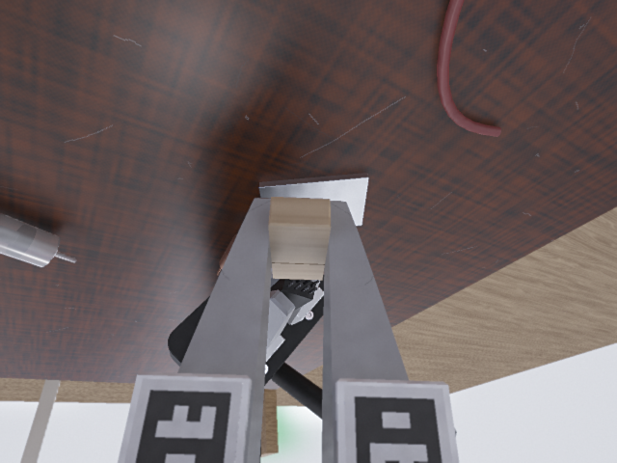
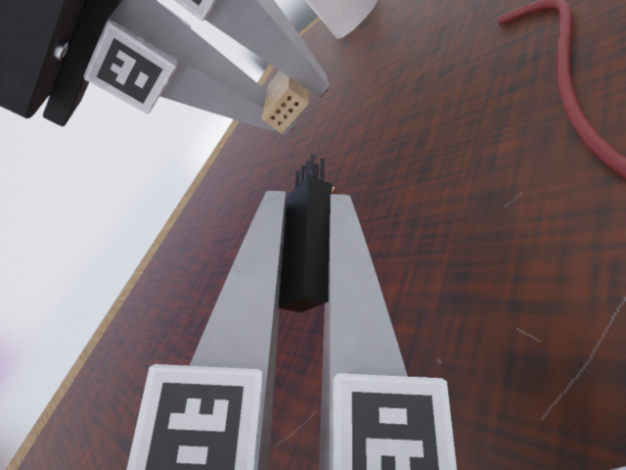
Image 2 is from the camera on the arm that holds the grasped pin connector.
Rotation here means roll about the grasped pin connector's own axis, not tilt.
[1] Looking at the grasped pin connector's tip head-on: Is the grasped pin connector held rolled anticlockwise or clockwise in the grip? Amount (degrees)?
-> anticlockwise, 28°
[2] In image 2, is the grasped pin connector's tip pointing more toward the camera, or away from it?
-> away
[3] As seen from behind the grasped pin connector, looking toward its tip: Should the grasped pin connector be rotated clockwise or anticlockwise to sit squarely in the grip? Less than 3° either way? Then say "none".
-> anticlockwise
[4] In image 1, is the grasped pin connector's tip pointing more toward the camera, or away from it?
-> toward
